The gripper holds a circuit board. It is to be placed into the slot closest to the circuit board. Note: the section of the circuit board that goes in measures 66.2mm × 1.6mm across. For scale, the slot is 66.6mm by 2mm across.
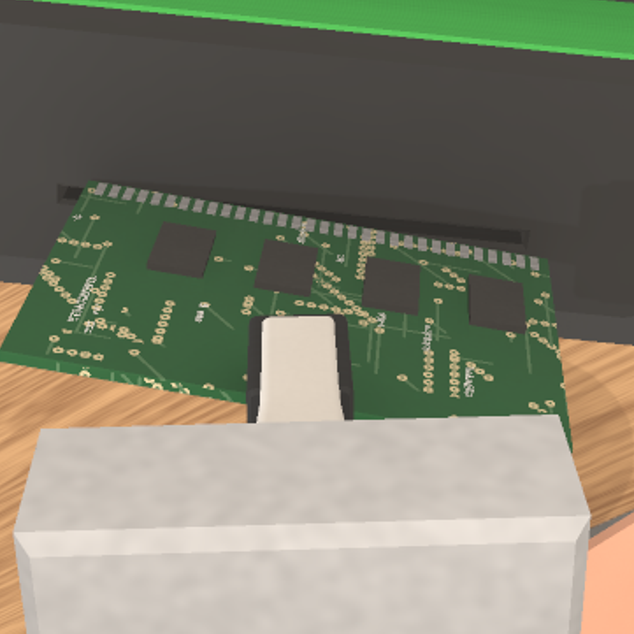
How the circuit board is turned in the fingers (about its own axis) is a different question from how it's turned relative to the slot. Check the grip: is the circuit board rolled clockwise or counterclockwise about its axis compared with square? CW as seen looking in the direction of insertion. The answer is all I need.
Clockwise

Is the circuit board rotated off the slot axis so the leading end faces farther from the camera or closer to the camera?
Closer

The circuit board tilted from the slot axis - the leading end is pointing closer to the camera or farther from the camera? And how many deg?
Closer, 2 degrees

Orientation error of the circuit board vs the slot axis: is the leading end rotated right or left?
Right

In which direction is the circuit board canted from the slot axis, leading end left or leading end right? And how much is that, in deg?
Right, 2 degrees

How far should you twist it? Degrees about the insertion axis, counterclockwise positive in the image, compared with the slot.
+4

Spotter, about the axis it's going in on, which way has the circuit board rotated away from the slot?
Clockwise
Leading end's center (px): [317, 223]
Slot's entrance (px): [292, 217]
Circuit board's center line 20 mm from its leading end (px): [304, 296]
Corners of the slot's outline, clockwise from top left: [67, 188], [519, 233], [517, 245], [67, 200]
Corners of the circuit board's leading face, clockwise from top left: [97, 180], [539, 256], [536, 266], [96, 190]
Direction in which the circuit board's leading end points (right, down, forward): [0.08, -0.44, 0.89]
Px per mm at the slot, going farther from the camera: 6.3
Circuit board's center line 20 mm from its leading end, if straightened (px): [309, 292]
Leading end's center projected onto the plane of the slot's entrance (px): [317, 220]
